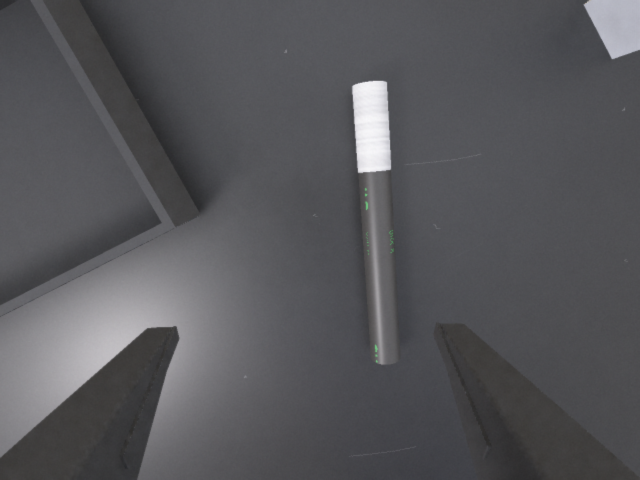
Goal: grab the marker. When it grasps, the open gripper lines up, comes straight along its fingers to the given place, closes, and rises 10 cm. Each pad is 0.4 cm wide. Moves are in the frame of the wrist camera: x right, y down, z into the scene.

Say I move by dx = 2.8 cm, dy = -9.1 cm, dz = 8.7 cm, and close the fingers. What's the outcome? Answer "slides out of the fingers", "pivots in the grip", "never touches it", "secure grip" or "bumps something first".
secure grip
